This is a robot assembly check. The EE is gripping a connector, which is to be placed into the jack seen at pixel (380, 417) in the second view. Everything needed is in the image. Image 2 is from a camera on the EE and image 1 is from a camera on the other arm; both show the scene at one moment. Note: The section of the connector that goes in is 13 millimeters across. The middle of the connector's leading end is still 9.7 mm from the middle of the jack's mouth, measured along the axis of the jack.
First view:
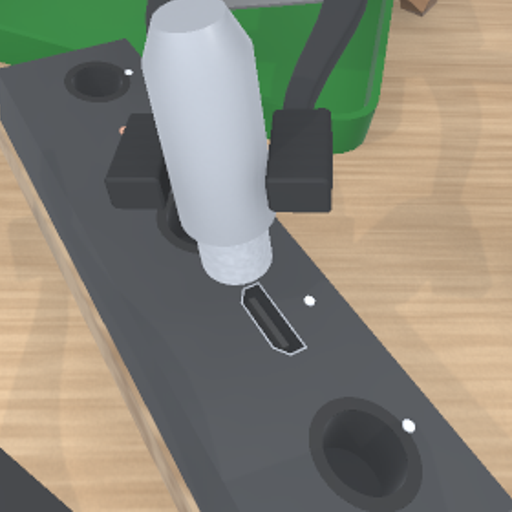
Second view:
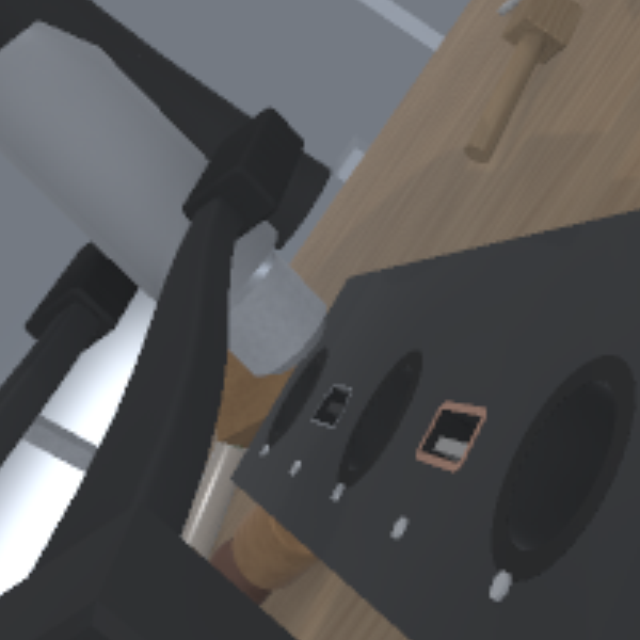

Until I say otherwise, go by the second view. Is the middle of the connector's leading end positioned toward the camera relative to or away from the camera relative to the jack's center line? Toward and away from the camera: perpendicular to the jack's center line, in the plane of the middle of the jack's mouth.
Away
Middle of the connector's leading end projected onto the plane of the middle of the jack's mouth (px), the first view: [230, 294]

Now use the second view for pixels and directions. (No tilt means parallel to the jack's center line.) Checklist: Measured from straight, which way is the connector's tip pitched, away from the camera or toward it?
The tip is pitched 11° away from the camera.

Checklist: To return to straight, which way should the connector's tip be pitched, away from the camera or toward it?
The tip should be pitched 11° toward the camera.
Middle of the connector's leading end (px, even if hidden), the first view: [238, 263]
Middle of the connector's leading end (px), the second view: [298, 347]
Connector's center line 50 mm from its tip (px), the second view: [24, 74]
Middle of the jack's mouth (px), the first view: [197, 220]
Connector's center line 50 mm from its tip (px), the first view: [192, 35]
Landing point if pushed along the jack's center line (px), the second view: [358, 382]
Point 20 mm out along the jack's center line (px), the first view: [209, 153]
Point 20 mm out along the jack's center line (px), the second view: [236, 332]
